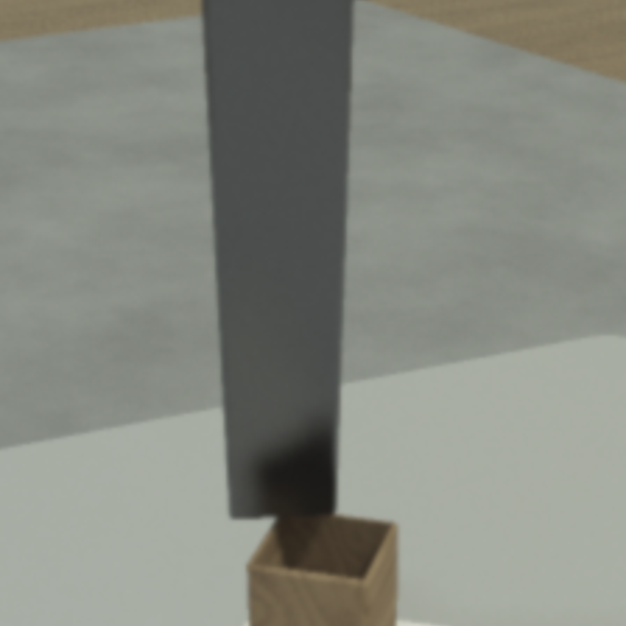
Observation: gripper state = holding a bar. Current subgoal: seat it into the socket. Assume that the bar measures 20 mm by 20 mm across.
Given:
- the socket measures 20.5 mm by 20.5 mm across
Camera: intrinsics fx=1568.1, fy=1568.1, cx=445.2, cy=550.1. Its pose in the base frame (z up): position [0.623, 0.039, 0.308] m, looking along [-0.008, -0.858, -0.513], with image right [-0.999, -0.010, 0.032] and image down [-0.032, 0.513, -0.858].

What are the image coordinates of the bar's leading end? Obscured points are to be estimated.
(280, 476)
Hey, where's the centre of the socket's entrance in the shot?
(324, 543)
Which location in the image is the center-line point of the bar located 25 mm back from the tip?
(279, 383)
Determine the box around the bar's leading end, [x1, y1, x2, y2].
[224, 434, 338, 520]
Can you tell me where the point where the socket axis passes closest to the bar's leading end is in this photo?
(324, 515)
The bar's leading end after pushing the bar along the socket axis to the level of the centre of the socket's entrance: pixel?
(281, 503)
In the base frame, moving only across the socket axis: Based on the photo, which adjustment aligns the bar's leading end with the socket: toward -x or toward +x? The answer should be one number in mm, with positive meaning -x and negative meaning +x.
9.3
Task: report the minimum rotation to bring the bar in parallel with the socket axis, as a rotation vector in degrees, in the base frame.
[21, 3, 0]
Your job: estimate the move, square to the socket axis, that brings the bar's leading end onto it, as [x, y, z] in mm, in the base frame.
[-9.3, 14.2, 0.0]
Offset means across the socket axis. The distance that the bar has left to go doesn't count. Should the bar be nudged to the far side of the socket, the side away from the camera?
No
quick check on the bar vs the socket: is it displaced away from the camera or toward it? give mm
away from the camera, 15.0 mm
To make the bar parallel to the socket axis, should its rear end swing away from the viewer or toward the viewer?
away
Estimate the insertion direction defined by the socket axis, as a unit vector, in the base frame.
[0.00, 0.00, -1.00]
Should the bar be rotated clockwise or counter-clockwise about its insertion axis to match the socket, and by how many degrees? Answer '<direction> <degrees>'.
clockwise 21
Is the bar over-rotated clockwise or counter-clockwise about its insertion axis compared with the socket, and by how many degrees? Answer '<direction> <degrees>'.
counter-clockwise 21
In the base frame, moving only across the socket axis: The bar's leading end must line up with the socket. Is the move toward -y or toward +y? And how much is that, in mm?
14.2 mm +y
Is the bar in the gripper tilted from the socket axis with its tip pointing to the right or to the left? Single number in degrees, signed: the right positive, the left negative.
-1
